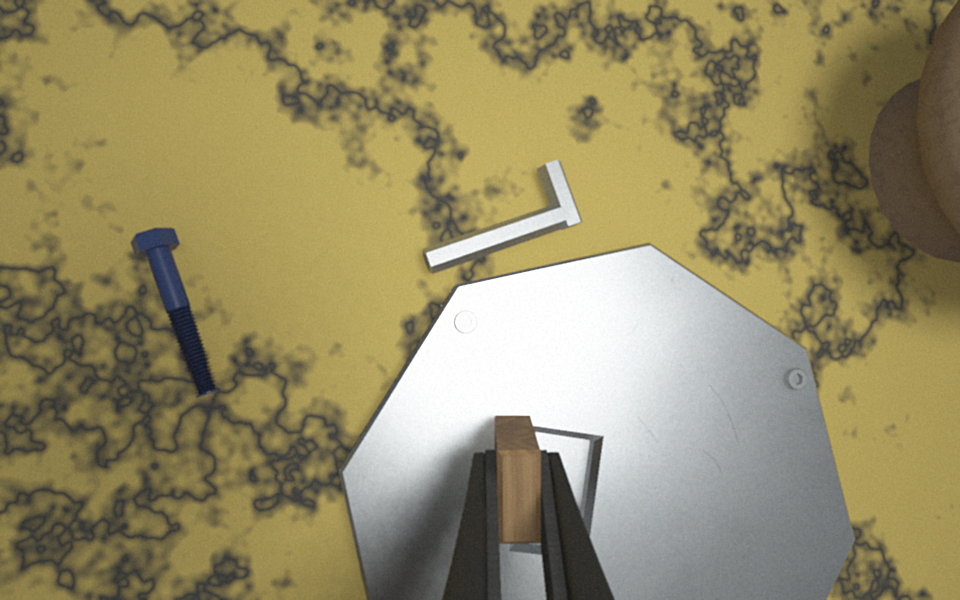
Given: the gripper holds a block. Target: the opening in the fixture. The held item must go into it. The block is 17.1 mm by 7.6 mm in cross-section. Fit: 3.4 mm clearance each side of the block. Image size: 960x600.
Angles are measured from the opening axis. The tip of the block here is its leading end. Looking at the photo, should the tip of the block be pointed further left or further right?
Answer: It should be pointed further left.

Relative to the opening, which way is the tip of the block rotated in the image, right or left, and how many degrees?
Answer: Right, 9.2 degrees

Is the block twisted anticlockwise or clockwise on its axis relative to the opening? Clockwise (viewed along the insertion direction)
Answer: anticlockwise

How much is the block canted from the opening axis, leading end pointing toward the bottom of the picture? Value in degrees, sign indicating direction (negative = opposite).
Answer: -9.4

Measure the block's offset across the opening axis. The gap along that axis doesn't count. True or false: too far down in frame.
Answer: False

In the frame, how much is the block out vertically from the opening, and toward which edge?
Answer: 9 mm, toward the top edge
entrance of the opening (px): (557, 492)
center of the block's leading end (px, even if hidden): (512, 453)
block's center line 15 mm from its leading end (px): (516, 479)
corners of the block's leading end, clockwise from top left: (498, 418), (525, 418), (525, 487), (499, 487)
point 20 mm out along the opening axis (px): (587, 516)
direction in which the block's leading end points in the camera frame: [0.00, -0.08, 1.00]
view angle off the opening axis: 20.3°
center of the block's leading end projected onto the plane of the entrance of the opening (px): (510, 451)
